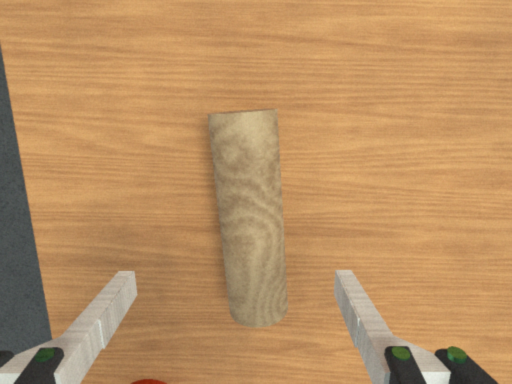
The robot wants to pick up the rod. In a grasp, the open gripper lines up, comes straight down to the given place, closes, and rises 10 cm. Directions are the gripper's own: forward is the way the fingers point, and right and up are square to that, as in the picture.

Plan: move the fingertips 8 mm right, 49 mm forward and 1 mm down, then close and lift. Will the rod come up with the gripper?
No.

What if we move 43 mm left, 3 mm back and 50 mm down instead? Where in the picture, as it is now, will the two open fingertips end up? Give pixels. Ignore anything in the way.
(51, 382) and (234, 381)

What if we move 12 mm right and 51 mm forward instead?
(187, 234) and (334, 233)

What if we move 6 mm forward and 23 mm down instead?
(145, 320) and (328, 319)

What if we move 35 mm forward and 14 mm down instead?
(161, 270) and (317, 269)
